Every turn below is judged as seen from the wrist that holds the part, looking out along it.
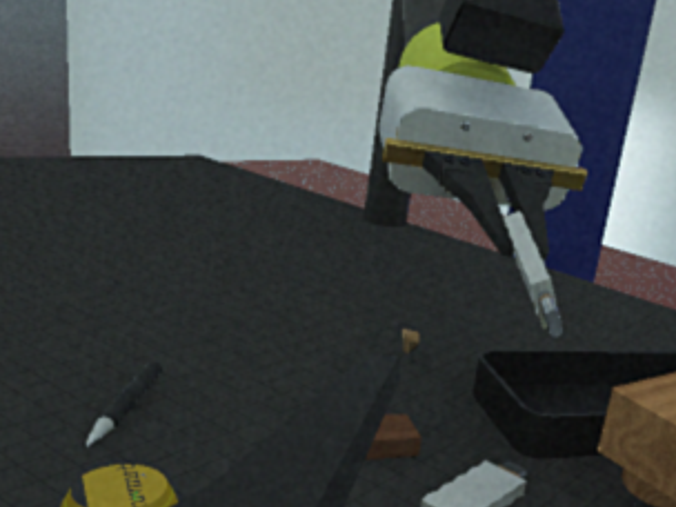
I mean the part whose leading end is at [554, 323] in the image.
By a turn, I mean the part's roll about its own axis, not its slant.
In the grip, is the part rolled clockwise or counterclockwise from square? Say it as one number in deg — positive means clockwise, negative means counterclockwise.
29

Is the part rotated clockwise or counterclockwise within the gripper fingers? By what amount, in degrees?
Clockwise, 29°
